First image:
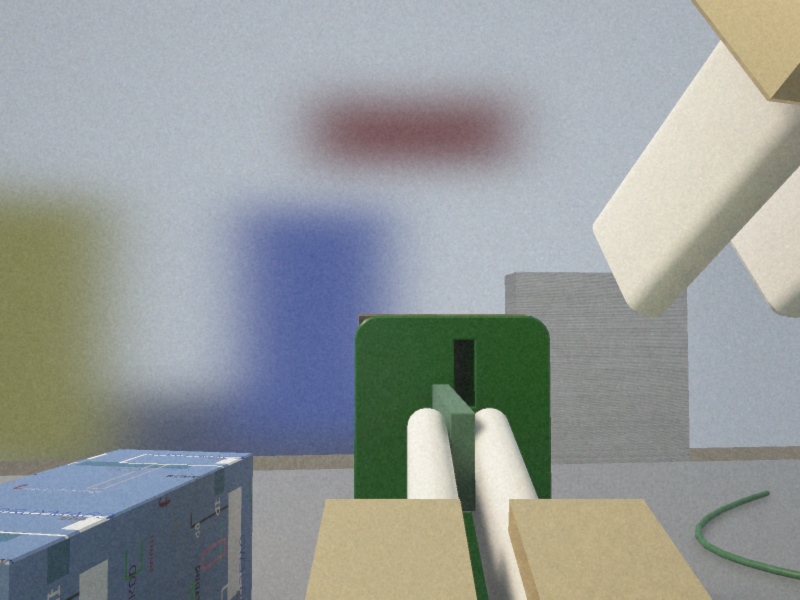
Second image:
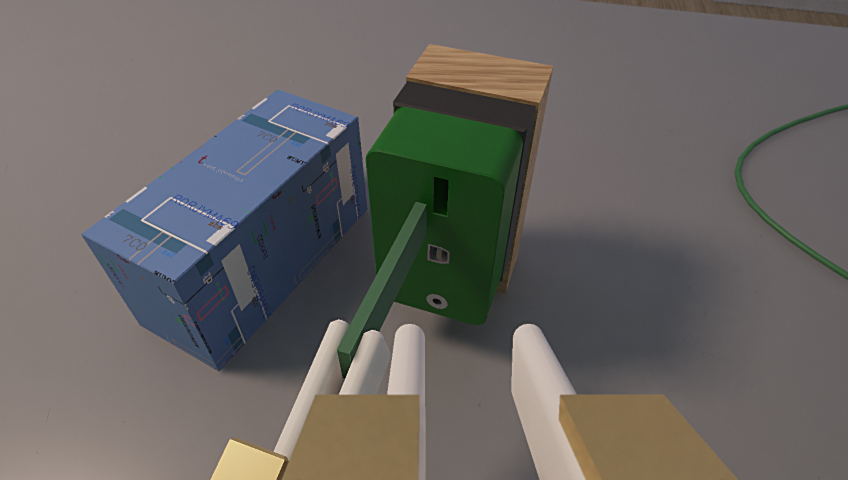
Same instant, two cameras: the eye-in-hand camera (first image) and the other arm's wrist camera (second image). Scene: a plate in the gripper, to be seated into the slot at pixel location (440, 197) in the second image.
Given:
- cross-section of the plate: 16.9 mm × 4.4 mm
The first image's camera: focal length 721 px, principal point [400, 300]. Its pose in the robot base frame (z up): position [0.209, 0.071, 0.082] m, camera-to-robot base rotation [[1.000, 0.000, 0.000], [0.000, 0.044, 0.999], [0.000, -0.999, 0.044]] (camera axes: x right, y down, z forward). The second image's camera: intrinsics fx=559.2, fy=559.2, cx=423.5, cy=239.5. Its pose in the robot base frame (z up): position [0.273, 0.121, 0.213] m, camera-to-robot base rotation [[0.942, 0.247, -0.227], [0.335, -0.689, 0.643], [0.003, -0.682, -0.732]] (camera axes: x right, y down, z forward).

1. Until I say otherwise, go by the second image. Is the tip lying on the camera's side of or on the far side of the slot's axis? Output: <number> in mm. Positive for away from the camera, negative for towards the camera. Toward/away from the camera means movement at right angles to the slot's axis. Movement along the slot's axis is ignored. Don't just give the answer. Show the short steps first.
Tip at [421, 218], slot at [440, 197]
Gap along the axis ≈ 2.3 mm
Pushed straight in, it lands at [423, 214]
Its miss has a component of 22.9 px away from the camera
Scale that way ≈ 1.79 px/mm
Offset = 22.9 / 1.79 = 12.8 mm
Final answer: 12.8
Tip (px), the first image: [440, 415]
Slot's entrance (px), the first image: [464, 373]
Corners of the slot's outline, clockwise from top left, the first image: [454, 340], [474, 340], [474, 406], [454, 406]
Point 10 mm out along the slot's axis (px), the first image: [468, 375]
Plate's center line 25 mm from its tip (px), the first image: [446, 428]
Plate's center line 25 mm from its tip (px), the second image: [398, 264]
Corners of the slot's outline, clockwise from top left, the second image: [433, 177], [448, 180], [446, 216], [433, 213]
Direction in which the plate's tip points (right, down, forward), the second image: [0.34, -0.69, 0.64]
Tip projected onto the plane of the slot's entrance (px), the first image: [439, 414]
